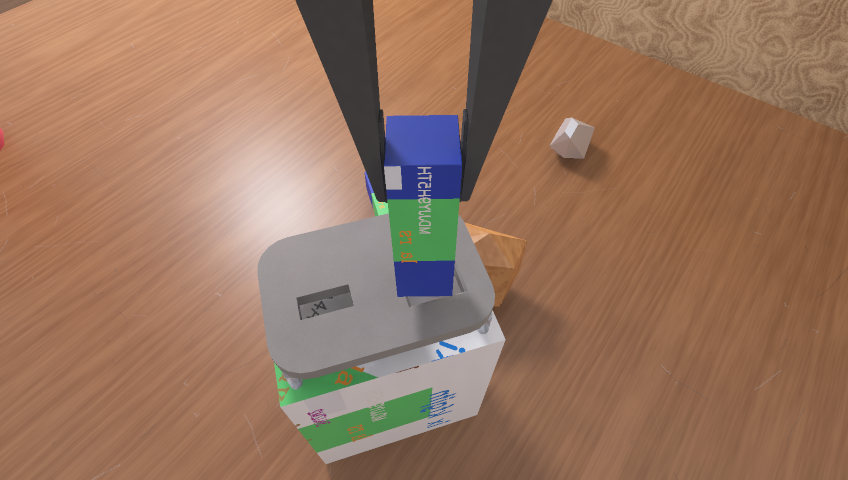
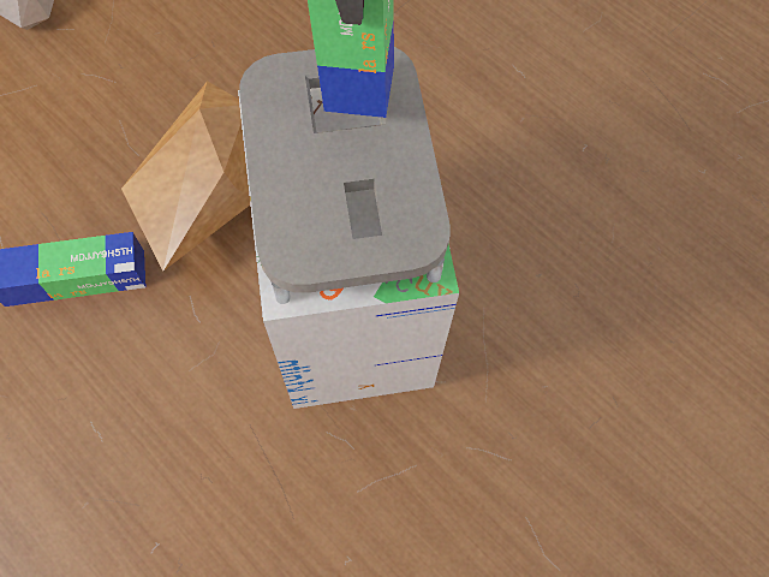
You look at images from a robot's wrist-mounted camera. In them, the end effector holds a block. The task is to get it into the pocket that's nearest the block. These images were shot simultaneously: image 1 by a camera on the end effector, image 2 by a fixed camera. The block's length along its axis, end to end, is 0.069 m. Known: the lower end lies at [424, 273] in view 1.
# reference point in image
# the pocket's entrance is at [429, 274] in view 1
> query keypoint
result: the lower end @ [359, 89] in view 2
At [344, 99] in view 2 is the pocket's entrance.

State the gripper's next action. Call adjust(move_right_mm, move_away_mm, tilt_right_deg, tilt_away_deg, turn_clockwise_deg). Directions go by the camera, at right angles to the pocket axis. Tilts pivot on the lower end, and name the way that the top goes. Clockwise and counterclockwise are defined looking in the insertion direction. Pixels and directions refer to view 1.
adjust(2.1, 5.8, 1, -2, -17)
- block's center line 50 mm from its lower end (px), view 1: [423, 186]
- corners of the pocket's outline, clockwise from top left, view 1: [395, 258], [446, 245], [464, 290], [411, 305]
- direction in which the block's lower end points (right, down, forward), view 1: [0.01, 0.60, 0.80]
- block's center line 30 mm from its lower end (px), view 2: [354, 28]
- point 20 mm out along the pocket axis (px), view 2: [343, 62]
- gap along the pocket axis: 10.0 mm
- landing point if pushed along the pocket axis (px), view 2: [359, 106]
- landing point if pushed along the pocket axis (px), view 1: [424, 286]
